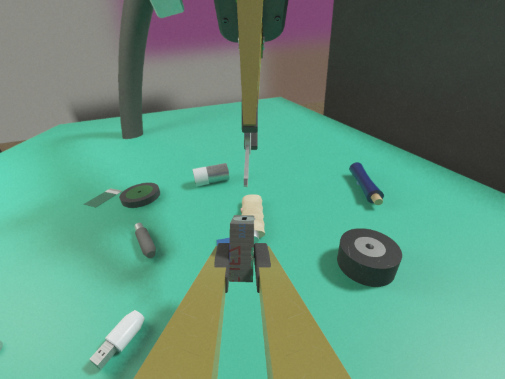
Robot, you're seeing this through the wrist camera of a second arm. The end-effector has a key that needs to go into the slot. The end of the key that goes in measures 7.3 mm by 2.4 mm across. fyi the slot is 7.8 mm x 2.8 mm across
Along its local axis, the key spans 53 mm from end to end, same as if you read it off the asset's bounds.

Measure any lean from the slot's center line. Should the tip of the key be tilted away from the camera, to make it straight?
Yes
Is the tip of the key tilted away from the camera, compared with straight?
No
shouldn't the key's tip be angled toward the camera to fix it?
no
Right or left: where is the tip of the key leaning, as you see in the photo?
left
